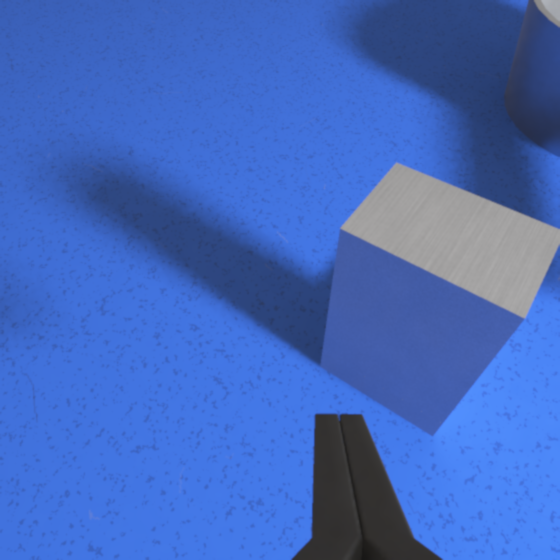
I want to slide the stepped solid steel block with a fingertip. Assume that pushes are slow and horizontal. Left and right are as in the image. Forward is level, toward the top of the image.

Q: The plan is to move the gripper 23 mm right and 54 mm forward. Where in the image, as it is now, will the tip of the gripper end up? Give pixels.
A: (411, 227)

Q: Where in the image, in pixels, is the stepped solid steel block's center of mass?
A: (421, 308)

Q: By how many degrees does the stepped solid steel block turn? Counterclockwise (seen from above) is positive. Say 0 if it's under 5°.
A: -15
